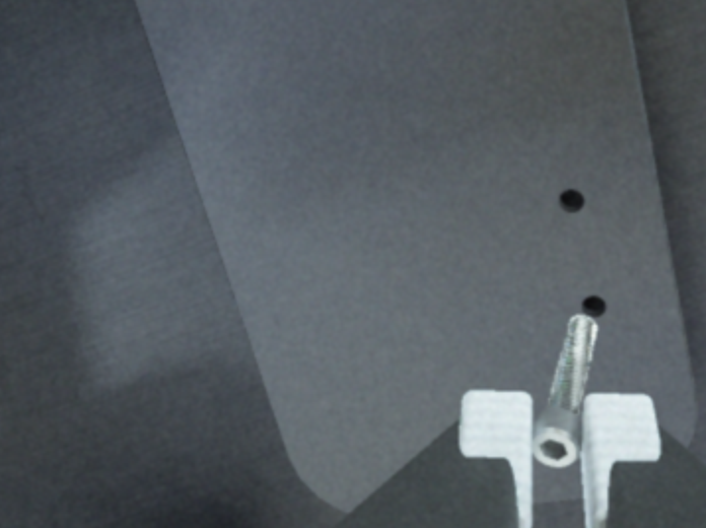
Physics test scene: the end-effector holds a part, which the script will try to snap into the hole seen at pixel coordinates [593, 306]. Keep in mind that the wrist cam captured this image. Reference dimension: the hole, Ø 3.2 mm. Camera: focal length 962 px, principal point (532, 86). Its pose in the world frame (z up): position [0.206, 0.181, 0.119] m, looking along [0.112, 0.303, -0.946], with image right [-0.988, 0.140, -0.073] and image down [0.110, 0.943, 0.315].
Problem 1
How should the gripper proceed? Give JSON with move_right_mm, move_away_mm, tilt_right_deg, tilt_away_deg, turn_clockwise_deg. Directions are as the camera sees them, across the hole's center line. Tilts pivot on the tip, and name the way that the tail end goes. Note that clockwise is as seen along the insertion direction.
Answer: {"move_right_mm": 1.2, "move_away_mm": 11.2, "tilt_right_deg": 7, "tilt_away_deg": -8, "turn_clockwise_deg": 0}
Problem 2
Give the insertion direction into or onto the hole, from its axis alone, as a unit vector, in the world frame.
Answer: [0.00, 0.00, -1.00]
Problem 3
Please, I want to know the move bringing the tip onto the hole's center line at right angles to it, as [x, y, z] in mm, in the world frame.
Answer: [0.5, 11.2, 0.0]
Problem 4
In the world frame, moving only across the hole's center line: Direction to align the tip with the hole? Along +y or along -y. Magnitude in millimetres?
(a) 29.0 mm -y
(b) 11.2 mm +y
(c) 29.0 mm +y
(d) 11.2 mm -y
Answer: b
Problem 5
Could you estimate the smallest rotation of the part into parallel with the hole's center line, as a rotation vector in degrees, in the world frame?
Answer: [7, -9, 0]
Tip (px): (582, 325)
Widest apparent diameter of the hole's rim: 25 px
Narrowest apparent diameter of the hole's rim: 22 px
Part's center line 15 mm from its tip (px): (557, 435)
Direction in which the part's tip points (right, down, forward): [0.20, -0.44, 0.88]
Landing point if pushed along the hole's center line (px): (587, 228)
